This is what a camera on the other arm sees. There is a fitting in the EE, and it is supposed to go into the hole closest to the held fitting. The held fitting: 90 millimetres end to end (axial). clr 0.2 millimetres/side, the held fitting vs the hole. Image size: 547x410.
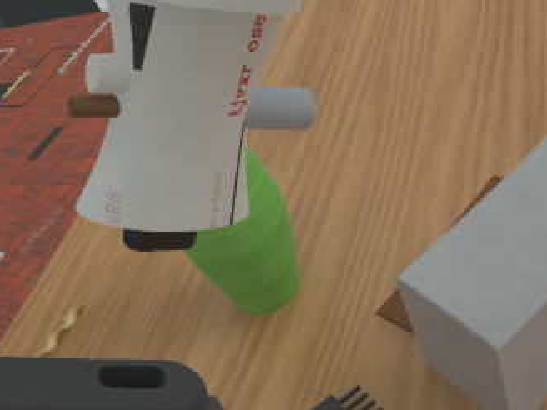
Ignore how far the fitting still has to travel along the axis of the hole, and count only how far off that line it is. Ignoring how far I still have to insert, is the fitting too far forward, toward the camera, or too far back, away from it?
It's too far back.
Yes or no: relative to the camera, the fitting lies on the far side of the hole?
Yes
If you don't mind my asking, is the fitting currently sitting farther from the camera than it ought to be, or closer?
farther
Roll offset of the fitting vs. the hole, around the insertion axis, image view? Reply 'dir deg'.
ccw 12
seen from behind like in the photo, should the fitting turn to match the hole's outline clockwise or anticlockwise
clockwise
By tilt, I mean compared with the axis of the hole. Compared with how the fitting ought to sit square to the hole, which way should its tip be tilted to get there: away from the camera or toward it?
Away from the camera
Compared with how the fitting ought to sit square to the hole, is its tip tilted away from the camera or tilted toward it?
Toward it
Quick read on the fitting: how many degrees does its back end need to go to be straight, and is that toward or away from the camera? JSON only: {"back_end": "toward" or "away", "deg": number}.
{"back_end": "toward", "deg": 7}
